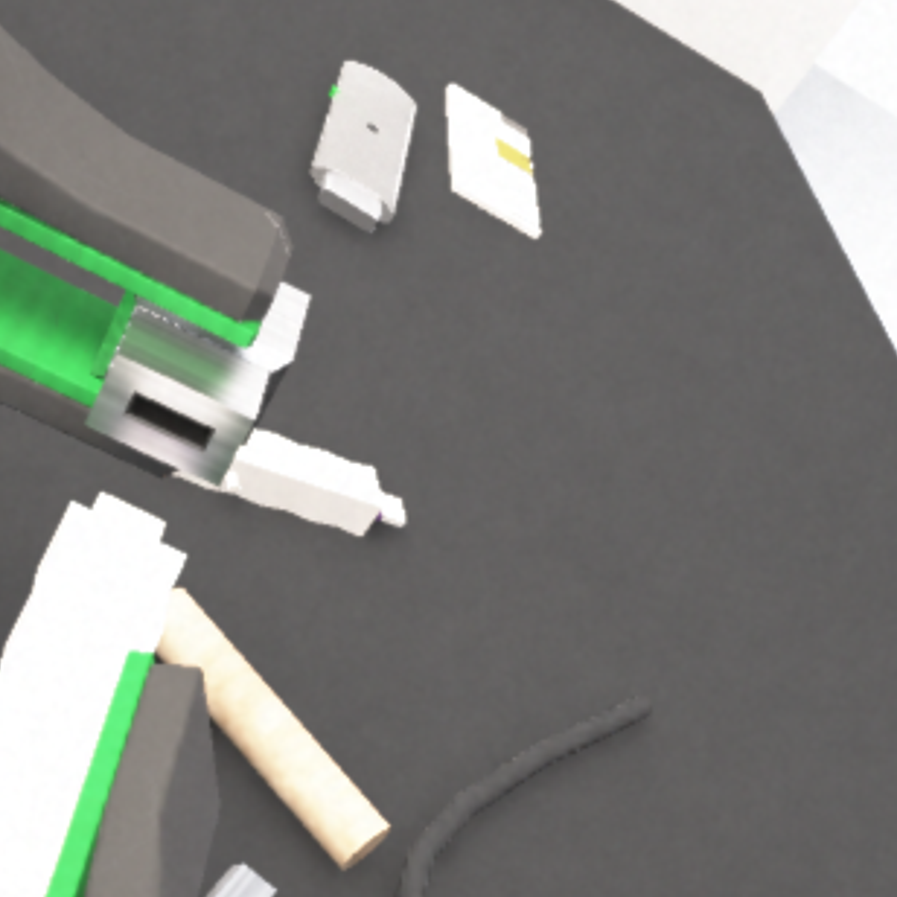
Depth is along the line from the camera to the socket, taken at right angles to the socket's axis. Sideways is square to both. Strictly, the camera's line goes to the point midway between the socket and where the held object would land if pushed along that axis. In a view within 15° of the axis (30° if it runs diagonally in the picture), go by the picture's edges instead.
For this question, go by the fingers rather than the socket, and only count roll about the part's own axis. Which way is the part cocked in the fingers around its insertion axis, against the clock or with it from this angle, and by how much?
With the clock, 29.1°
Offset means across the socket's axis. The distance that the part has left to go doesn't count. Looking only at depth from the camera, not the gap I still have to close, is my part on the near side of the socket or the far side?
It's on the far side.
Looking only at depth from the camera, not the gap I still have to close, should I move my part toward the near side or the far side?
Toward the near side.
